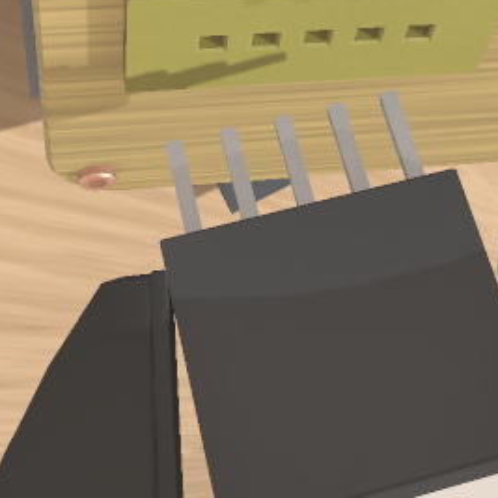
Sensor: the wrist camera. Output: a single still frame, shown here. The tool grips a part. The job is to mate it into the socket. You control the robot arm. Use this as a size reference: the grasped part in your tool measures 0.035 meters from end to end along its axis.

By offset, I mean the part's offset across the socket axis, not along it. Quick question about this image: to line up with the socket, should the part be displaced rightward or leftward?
It should be displaced rightward.

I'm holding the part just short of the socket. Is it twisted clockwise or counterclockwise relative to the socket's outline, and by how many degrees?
Counterclockwise, 8 degrees.

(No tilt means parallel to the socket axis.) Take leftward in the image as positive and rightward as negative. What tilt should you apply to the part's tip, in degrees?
-6°

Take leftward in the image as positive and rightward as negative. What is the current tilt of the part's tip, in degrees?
6°

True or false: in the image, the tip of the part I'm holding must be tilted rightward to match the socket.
True
